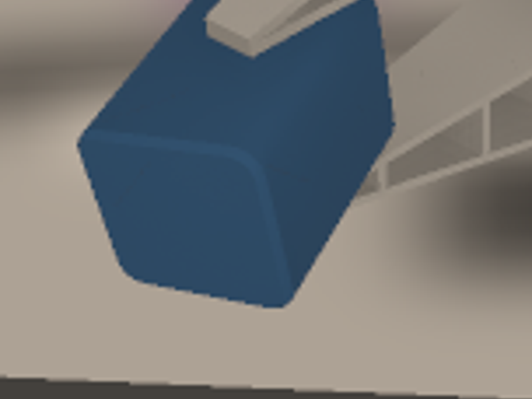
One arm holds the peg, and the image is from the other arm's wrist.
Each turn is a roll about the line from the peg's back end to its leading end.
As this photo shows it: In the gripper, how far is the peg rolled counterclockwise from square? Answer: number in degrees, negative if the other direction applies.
4
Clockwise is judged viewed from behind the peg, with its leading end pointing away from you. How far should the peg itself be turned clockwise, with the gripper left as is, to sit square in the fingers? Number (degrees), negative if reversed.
-4
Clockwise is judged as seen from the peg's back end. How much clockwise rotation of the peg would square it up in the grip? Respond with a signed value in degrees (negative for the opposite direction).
-4
